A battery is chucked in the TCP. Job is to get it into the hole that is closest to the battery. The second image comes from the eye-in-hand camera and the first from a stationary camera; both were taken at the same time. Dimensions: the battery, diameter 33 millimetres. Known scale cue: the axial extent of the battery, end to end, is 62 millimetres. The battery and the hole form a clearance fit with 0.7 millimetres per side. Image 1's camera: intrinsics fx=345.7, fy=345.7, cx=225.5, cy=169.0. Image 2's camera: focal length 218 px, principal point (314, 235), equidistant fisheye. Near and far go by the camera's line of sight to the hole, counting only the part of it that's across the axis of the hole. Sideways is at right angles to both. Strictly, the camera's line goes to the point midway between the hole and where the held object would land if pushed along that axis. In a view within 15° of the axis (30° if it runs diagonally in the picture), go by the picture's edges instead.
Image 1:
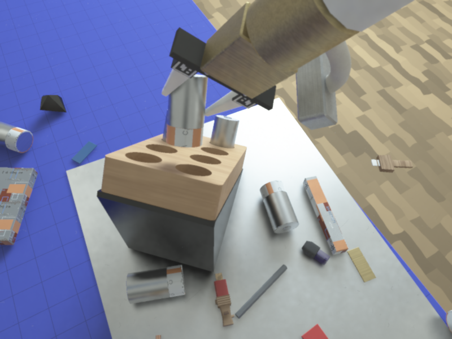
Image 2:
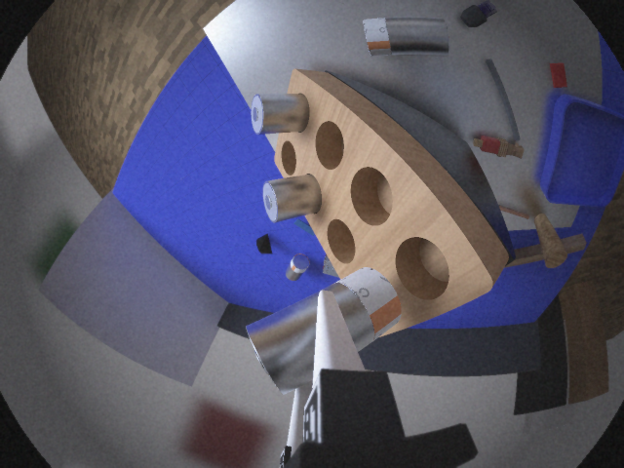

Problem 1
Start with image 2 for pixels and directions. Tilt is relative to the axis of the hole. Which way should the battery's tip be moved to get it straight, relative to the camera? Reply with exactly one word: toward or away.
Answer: away
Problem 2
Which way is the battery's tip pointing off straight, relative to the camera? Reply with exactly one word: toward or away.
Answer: toward
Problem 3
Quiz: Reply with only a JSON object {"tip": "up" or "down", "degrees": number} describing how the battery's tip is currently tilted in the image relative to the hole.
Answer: {"tip": "up", "degrees": 3}
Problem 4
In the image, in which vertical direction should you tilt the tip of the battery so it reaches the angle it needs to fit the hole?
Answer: Down
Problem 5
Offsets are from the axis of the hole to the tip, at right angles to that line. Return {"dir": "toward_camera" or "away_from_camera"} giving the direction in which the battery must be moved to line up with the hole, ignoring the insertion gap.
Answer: {"dir": "toward_camera"}
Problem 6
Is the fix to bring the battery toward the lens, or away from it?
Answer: Toward the lens, 13.3 mm.
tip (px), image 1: (184, 143)
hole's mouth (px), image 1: (193, 169)
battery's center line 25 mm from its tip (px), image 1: (186, 115)
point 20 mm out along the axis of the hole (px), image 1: (197, 149)
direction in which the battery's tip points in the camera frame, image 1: [-0.10, 0.95, 0.30]
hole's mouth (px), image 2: (420, 269)
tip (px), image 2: (377, 296)
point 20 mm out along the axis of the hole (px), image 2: (395, 285)
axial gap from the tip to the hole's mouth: 22.4 mm
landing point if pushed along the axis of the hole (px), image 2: (405, 279)
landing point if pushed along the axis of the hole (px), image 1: (180, 166)
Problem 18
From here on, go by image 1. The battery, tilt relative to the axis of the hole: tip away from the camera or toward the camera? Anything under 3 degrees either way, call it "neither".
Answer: neither
